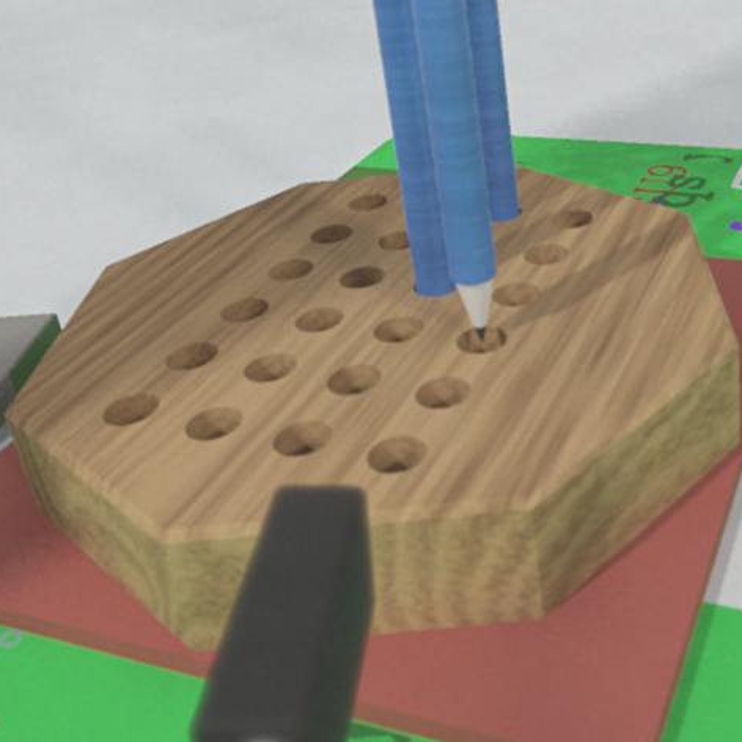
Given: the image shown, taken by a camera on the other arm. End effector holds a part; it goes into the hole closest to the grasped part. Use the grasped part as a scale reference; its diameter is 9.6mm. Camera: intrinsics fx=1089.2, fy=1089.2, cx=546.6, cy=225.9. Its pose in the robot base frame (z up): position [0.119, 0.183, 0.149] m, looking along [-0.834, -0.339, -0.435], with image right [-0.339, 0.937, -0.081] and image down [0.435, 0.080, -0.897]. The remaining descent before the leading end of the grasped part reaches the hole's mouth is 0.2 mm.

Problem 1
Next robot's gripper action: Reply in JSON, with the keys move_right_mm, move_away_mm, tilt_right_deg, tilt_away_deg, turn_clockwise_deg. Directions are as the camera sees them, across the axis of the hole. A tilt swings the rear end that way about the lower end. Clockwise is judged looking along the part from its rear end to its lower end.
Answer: {"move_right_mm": 0.0, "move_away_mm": 0.2, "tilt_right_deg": 0, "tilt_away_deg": 0, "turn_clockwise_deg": 0}
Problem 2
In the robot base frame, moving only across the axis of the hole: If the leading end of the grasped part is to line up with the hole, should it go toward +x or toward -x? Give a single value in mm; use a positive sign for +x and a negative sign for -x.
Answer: -0.2
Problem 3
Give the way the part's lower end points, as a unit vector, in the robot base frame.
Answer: [-0.01, 0.00, -1.00]
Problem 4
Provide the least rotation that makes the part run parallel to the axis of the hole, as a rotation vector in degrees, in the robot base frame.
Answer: [0, 0, 0]
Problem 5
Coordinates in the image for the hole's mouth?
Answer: (482, 339)
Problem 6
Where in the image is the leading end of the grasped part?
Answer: (482, 339)
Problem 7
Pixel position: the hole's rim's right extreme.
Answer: (507, 336)
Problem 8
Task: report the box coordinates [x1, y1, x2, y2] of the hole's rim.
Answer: [456, 326, 507, 353]
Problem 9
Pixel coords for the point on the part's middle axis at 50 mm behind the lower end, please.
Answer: (452, 113)
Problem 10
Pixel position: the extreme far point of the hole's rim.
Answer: (480, 326)
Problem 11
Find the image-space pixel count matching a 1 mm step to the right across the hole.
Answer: 4.8
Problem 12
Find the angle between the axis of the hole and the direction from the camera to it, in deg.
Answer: 59°
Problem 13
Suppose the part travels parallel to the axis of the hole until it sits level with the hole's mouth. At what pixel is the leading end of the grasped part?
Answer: (482, 340)
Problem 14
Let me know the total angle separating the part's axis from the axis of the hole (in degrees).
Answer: 0°
